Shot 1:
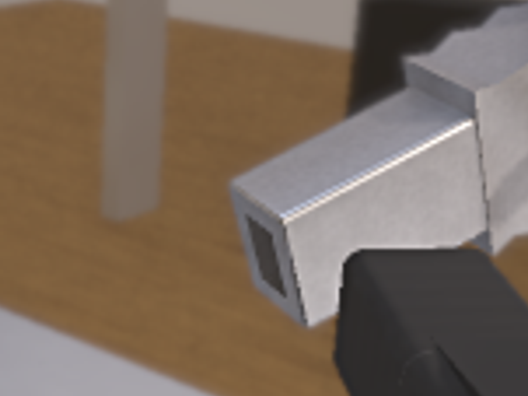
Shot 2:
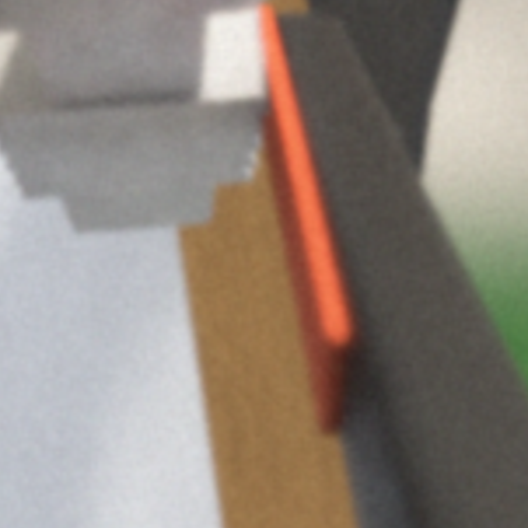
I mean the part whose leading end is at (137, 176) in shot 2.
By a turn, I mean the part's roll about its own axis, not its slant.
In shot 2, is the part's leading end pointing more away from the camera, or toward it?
Away
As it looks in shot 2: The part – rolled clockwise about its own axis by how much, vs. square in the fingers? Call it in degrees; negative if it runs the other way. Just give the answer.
-4
